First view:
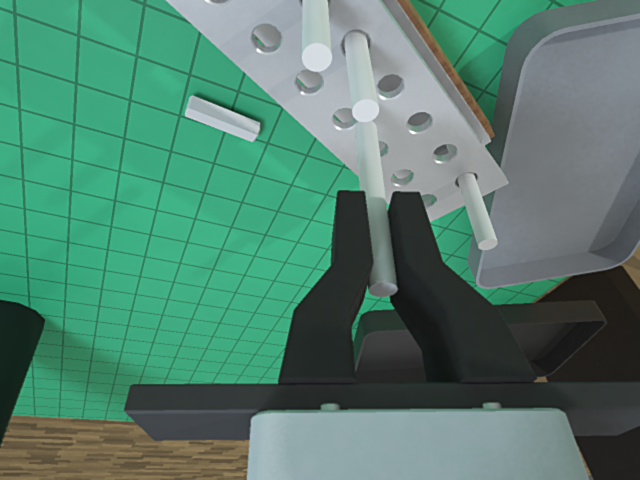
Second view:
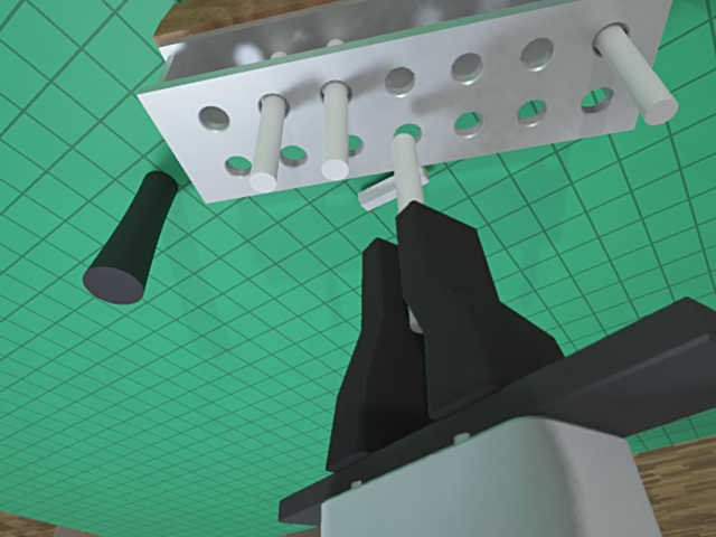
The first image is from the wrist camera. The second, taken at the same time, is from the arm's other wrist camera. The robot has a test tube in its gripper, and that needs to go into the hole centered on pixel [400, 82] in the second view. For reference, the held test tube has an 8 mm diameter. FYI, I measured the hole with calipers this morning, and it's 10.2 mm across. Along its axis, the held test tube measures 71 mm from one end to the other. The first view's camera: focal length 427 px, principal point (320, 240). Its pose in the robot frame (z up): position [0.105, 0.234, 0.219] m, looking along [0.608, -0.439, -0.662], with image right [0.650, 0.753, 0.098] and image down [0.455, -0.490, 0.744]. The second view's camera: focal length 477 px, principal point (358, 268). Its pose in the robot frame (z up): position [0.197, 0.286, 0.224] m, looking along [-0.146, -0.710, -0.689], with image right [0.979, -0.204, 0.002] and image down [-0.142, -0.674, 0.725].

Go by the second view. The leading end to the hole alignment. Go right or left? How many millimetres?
Right, 1.8 mm
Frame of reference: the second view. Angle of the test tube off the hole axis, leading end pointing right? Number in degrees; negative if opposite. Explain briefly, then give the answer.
Leading end at (403, 142)
20 mm back along its center line: (408, 183)
If it were straight, that would be at (408, 182)
The difference has a component of 0.0 px left
At about 3.23 px/mm, that's 0.0 / 3.23 = 0.0 mm
Its rear end leans asin(0.0 / 20) = 0° that way
So: 0
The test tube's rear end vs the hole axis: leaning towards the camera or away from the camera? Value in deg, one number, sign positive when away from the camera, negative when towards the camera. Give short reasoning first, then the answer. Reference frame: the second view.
Leading end at (403, 142)
20 mm back along its center line: (408, 183)
If it were straight, that would be at (408, 182)
The difference has a component of 1.2 px away from the camera
At about 2.4 px/mm, that's 1.2 / 2.4 = 0.5 mm
Its rear end leans asin(0.5 / 20) = 1° that way, so its leading end points towards the camera
So: +1
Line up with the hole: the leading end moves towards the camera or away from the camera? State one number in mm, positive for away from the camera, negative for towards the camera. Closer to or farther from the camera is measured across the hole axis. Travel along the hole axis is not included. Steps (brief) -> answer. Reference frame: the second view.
The second view: leading end at (403, 142), hole at (400, 82)
The first view: leading end at (365, 127), hole at (390, 87)
Let g be the gap along the axis, d the offset away from the second view's camera, and s the offset to the right in the second view
s ≈ -1.8 mm
In the second view it looks 18.8 mm out along the axis: 0.52 g + 0.85 d + 0.01 s = 18.8
In the first view it looks -12.1 mm across the axis (right is positive): -0.93 d + 0.37 s = -12.1
Solving: g = 16.1 mm, d = 12.3 mm
So: -12.3
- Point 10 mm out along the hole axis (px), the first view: (393, 102)
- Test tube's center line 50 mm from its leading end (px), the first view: (376, 231)
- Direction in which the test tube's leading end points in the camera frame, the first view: [0.00, -0.80, 0.60]
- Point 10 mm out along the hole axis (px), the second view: (402, 99)
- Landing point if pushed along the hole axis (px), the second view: (399, 114)
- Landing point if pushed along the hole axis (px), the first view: (362, 102)
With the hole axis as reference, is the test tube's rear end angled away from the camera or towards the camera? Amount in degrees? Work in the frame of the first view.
Away, 1°
